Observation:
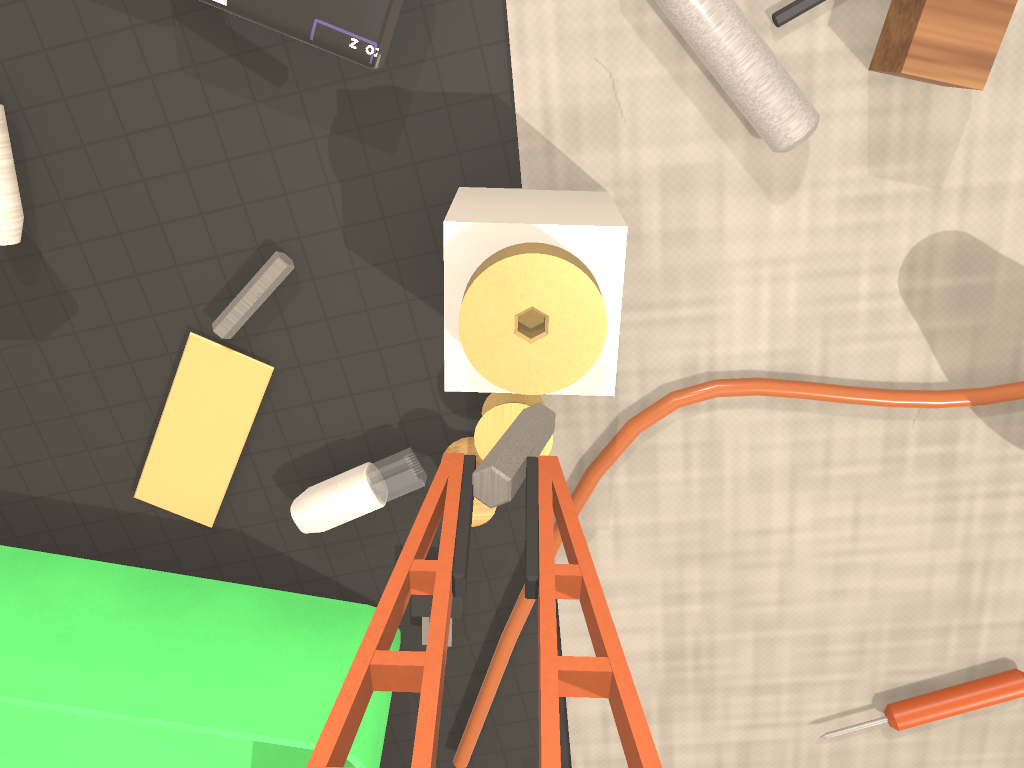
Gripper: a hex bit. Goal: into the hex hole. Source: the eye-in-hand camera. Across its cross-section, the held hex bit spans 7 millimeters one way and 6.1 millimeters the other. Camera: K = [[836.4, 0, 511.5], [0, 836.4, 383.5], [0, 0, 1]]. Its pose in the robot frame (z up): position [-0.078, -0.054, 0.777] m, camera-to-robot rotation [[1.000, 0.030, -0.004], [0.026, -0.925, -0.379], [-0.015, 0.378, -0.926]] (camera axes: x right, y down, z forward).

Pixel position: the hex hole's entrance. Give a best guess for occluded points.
(531, 325)
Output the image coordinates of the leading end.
(539, 419)
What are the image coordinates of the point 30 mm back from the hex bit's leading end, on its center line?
(494, 482)
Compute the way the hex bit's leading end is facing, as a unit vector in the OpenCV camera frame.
[0.26, -0.28, 0.93]
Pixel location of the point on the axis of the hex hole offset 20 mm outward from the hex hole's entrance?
(532, 355)
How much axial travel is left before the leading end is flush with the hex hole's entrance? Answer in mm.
44.0 mm
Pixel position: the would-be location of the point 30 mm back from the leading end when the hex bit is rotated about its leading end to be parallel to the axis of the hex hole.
(542, 502)
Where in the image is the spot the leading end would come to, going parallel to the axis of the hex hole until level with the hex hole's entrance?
(536, 340)
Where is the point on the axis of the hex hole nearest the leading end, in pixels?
(533, 400)
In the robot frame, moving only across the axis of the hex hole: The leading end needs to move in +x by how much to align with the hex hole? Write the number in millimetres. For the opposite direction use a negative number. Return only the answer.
-1.3
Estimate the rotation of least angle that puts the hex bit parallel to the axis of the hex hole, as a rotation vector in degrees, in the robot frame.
[5, 14, 0]
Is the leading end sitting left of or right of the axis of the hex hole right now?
Right
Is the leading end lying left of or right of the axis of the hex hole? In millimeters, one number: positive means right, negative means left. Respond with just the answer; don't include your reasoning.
1.0
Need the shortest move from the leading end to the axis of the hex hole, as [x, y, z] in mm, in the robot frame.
[-1.3, 3.8, 0.0]
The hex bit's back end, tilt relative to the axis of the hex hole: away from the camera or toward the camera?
Toward
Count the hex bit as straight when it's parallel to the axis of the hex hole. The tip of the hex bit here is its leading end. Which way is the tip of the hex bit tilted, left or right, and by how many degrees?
Right, 14 degrees
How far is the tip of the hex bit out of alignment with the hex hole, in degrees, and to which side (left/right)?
14 degrees, right
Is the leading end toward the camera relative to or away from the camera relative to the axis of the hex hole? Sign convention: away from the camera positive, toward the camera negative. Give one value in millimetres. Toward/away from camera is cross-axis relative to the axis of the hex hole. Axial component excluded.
3.8
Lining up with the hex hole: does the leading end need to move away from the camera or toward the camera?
Toward
